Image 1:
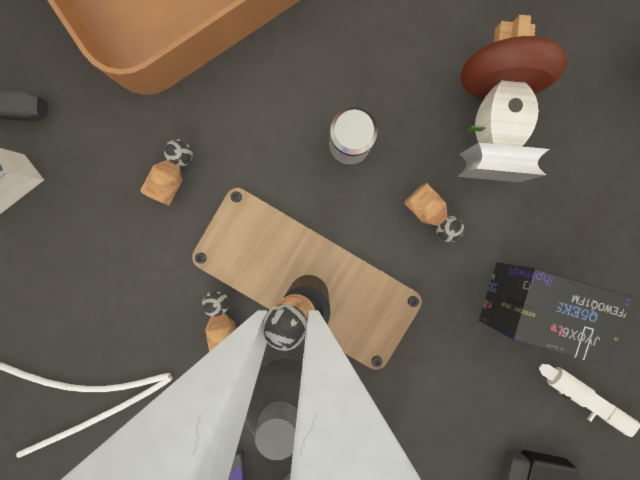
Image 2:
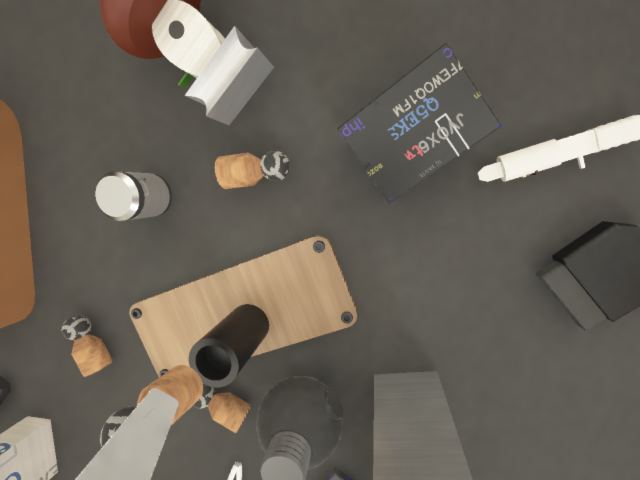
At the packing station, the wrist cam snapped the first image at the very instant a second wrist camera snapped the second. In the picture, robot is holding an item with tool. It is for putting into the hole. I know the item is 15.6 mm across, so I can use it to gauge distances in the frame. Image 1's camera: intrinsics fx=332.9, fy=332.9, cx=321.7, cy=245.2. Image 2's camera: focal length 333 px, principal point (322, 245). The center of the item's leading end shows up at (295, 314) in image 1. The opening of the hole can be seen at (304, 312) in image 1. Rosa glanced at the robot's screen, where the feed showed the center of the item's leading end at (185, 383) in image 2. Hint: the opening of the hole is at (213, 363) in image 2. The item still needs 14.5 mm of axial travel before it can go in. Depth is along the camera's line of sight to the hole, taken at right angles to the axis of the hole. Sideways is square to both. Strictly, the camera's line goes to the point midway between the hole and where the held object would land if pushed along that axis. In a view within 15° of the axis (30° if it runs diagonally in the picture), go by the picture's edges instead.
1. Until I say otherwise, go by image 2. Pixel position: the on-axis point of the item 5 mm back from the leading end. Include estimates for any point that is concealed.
(177, 390)
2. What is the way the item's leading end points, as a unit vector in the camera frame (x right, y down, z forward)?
[0.25, -0.14, 0.96]
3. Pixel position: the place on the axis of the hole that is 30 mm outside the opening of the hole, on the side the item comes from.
(170, 409)
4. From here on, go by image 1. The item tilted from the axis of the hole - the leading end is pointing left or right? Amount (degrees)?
right, 2°
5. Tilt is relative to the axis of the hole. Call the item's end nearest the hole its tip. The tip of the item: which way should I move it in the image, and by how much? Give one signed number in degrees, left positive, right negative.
2°
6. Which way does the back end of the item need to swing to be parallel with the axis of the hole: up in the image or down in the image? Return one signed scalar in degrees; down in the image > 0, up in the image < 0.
+6
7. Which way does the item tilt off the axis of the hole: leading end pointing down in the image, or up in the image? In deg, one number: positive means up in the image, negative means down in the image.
-6
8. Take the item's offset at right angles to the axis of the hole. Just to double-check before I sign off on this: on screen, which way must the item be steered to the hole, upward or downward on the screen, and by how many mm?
Downward, 2.6 mm
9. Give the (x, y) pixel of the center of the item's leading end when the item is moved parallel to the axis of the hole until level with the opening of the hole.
(298, 306)
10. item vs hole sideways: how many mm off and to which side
2.8 mm, left
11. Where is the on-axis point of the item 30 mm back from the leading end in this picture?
(283, 328)
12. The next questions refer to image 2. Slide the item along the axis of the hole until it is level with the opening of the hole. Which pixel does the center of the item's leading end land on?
(205, 363)
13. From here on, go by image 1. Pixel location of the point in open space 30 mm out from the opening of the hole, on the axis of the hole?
(299, 332)
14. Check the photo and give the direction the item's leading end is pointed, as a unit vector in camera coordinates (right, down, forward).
[0.03, 0.06, 1.00]
